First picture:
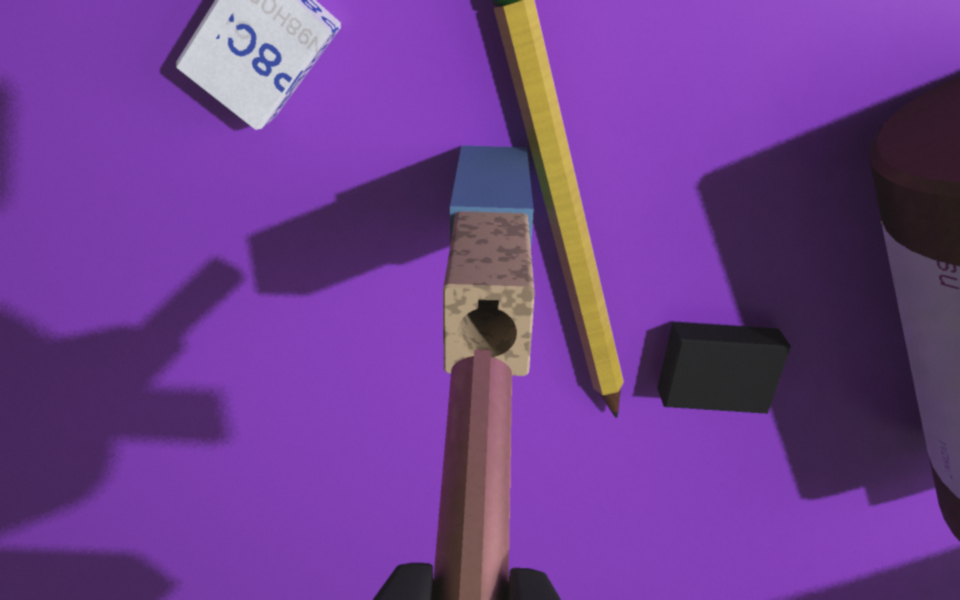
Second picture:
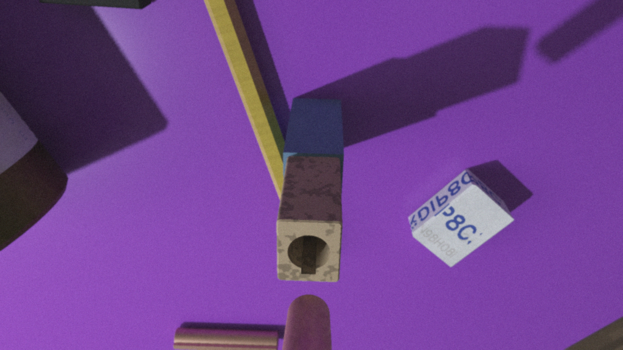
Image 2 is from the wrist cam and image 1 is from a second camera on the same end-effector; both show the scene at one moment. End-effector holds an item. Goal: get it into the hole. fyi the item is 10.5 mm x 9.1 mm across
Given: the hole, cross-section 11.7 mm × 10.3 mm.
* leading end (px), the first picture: [481, 371]
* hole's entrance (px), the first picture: [487, 332]
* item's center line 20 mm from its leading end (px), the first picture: [474, 502]
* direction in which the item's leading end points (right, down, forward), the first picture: [0.05, -0.77, 0.63]
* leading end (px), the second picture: [308, 314]
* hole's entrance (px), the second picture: [308, 252]
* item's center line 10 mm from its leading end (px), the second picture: [307, 334]
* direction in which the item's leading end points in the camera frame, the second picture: [0.01, -0.13, 0.99]
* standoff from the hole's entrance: 16.5 mm
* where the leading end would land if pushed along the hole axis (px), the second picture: [311, 264]
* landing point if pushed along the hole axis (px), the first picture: [484, 314]

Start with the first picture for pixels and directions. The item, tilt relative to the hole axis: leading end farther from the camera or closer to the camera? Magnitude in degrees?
22° closer

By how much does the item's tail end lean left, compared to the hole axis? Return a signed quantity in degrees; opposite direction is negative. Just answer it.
0

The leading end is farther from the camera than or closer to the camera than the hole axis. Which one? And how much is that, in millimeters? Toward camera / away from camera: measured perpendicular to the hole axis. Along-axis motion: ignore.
3.6 mm closer

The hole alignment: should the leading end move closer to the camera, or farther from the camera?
farther

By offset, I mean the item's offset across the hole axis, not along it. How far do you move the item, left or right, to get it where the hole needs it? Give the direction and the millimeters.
0.7 mm right

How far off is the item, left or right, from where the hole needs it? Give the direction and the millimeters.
0.7 mm left

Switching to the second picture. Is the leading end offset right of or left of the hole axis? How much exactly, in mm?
0.7 mm right

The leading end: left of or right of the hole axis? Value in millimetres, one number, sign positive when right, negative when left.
0.7
